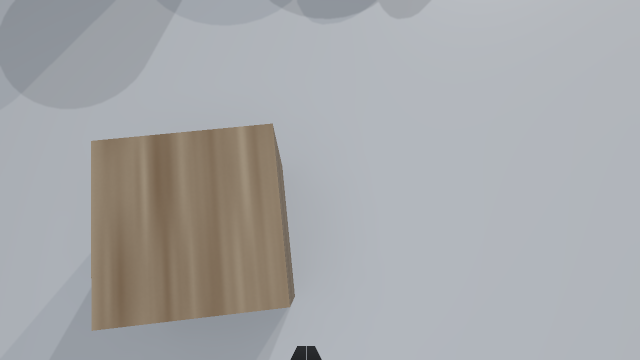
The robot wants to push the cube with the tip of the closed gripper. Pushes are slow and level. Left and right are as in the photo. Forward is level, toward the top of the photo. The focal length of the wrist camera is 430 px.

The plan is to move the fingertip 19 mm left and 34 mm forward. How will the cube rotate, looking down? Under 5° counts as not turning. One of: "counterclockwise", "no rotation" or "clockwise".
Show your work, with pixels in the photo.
The push goes from (306, 354) to (248, 241).
In the photo, it goes mostly up.
The center of mass is at (208, 230). Projected to the push's height, it's at (198, 226).
The push's line passes right of the center of mass.
Pushing up, right of the center of mass, turns it counterclockwise.
Answer: counterclockwise
